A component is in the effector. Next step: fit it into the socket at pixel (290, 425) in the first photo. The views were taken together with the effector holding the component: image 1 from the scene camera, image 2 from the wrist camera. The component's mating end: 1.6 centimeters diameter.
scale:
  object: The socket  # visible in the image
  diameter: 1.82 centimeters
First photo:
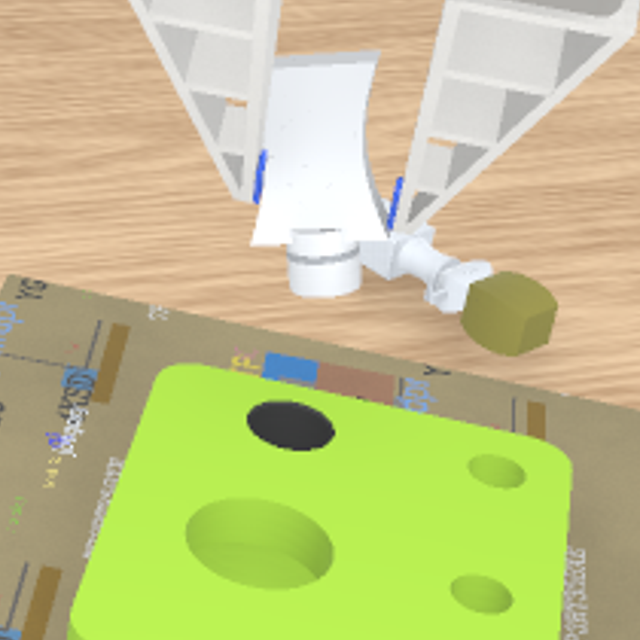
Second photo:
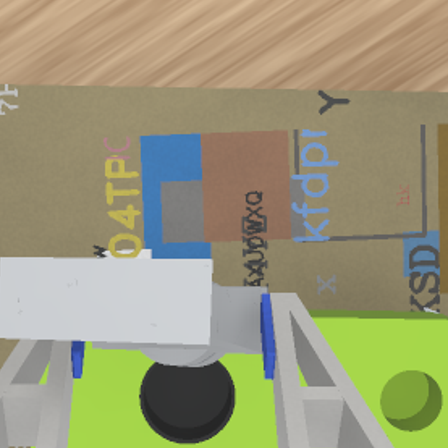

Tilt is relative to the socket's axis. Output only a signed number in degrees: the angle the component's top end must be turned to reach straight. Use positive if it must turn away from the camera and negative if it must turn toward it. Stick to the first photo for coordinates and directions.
-11

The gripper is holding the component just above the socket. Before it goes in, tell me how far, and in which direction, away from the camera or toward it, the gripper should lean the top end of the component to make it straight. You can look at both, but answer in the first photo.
11 degrees, toward the camera

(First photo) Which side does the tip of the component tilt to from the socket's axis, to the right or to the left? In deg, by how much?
right, 15°

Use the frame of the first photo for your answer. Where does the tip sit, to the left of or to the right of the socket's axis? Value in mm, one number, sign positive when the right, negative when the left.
1

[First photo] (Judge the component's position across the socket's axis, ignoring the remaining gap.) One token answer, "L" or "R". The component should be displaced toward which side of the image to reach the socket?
L

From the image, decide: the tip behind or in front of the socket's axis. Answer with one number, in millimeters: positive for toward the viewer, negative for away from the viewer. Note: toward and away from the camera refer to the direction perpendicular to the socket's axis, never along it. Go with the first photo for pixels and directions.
-18

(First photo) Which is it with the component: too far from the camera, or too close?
Too far from the camera, 18 mm.
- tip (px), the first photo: [325, 286]
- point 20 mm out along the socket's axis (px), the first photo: [306, 350]
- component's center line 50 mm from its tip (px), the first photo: [308, 67]
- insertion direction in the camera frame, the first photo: [-0.09, 0.83, 0.54]
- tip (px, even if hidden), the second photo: [195, 322]
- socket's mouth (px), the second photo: [187, 396]
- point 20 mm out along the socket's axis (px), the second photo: [188, 417]
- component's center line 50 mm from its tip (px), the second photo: [105, 300]
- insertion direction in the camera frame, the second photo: [0.00, -0.10, 1.00]
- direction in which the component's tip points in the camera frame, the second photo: [0.27, 0.08, 0.96]
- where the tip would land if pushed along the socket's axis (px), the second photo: [193, 307]
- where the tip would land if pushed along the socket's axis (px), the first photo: [305, 383]

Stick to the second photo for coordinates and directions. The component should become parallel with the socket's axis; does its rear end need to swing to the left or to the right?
right

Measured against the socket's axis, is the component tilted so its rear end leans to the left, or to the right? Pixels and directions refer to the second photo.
left
